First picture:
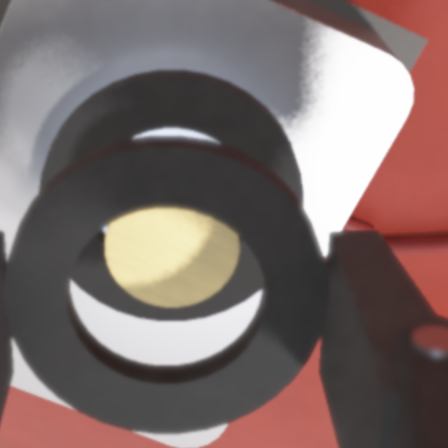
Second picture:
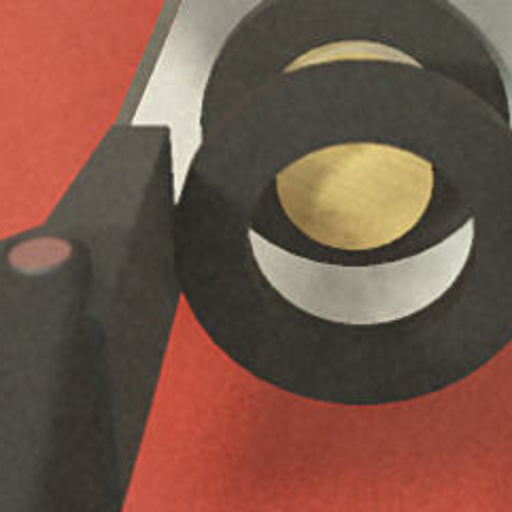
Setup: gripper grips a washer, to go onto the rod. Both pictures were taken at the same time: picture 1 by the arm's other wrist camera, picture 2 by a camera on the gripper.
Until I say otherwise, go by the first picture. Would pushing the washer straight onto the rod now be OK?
Yes. It's lined up and straight, so push it straight on.
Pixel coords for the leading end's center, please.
(166, 282)
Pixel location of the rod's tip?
(172, 248)
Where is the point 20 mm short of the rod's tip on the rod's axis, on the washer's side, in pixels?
(173, 325)
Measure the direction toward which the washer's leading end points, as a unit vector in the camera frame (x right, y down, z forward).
[0.00, -0.40, 0.92]
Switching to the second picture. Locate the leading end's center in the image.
(361, 228)
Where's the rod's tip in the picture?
(354, 180)
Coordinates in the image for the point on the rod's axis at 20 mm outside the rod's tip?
(353, 272)
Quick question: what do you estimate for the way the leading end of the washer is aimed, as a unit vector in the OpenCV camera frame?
[0.00, -0.38, 0.92]
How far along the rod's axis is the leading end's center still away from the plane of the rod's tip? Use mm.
10.4 mm
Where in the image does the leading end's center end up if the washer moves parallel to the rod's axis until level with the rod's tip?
(361, 184)
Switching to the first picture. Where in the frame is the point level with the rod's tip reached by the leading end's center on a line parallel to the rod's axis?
(166, 245)
